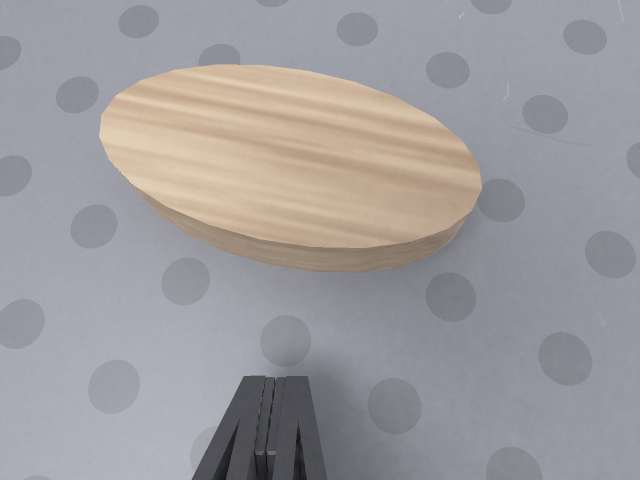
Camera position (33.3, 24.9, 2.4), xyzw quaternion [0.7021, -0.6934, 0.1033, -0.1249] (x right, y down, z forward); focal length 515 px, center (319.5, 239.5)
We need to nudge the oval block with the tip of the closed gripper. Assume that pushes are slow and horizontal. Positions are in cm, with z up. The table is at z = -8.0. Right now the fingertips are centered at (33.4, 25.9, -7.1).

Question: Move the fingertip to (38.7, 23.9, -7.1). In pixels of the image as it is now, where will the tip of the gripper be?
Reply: (387, 135)

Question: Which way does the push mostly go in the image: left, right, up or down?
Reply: up

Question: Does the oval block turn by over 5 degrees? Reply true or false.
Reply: true
